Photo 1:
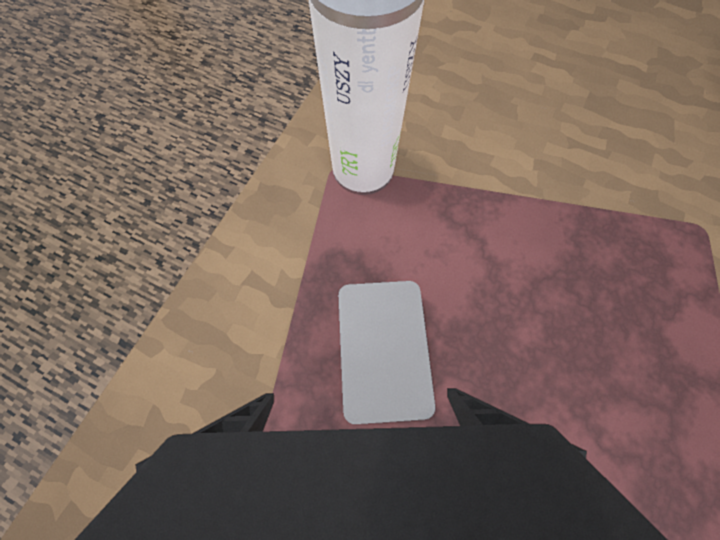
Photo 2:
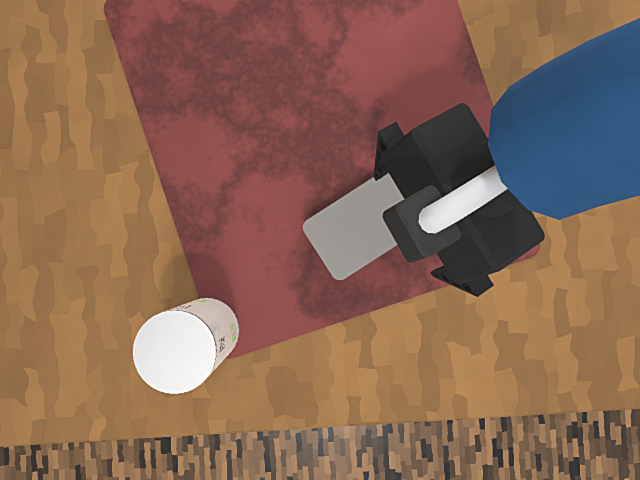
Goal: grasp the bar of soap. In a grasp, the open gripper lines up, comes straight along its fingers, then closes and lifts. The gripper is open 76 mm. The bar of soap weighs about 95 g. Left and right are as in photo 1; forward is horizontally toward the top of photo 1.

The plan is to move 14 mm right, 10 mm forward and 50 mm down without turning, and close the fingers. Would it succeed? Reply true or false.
false

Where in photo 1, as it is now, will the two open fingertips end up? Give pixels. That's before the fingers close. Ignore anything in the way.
(322, 368) and (445, 364)
